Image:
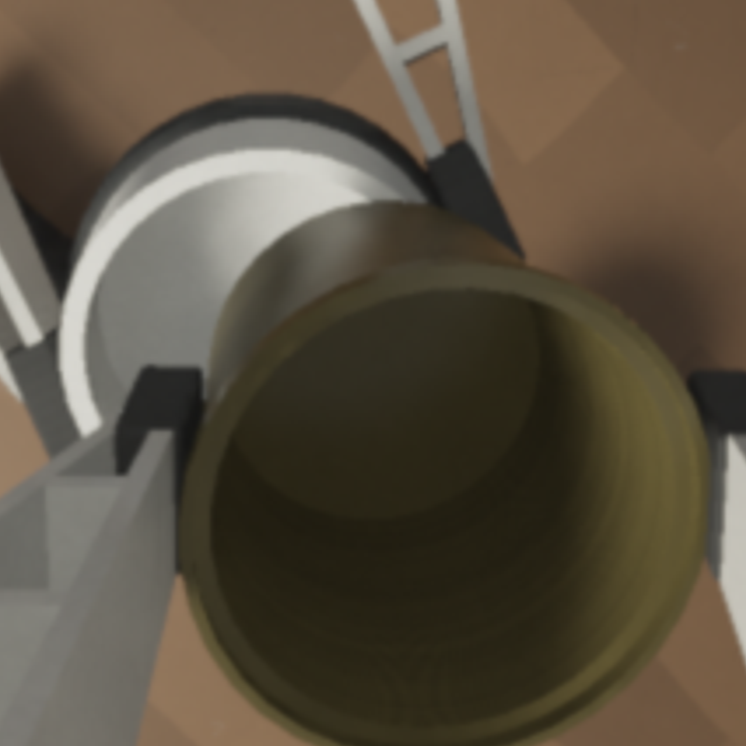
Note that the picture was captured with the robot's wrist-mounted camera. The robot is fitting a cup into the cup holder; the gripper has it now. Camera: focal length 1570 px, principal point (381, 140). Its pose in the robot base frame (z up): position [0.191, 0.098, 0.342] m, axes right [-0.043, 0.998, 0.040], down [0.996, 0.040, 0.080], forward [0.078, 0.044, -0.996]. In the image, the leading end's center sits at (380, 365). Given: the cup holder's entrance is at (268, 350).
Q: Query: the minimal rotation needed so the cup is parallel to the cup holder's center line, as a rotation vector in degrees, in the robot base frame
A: [5, 0, -1]

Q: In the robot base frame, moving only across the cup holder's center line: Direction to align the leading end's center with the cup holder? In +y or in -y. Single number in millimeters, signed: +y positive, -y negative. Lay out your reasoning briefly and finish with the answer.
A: Move right ≈ -11.2 mm, along [-0.12, 0.99, -0.01]
Move away from the camera ≈ -2.0 mm, along [0.98, 0.12, -0.14]
y: -11.2 × 0.99 + -2.0 × 0.12 = -11.3 mm
Answer: -11.3

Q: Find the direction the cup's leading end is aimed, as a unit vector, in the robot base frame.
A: [-0.13, -0.12, -0.98]

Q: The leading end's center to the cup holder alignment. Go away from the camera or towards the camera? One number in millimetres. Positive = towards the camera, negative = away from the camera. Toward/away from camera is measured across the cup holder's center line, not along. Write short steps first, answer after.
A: Leading end at (380, 365), cup holder at (268, 350)
Gap along the axis ≈ 1.8 mm
Pushed straight in, it lands at (379, 359)
Its miss has a component of 18.9 px away from the camera
Scale that way ≈ 9.26 px/mm
Offset = 18.9 / 9.26 = 2.0 mm
Answer: 2.0

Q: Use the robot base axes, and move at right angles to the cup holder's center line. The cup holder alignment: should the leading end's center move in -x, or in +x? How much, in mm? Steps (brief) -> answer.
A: Move right ≈ -11.2 mm, along [-0.12, 0.99, -0.01]
Move away from the camera ≈ -2.0 mm, along [0.98, 0.12, -0.14]
x: -11.2 × -0.12 + -2.0 × 0.98 = -0.6 mm
Answer: -x, 0.6 mm

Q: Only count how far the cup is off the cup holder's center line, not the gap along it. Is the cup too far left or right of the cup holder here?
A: right

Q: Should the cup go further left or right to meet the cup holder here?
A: left

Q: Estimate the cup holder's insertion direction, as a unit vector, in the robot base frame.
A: [-0.13, -0.03, -0.99]

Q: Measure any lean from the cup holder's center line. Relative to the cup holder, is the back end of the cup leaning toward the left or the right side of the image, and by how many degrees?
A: Toward the right side, 5 degrees

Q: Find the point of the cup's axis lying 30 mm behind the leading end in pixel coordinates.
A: (437, 491)

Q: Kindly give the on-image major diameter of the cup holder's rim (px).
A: 369 px

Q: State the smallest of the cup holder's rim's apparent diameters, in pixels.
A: 346 px

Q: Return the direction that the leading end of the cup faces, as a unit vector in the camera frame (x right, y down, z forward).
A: [-0.16, -0.21, 0.96]
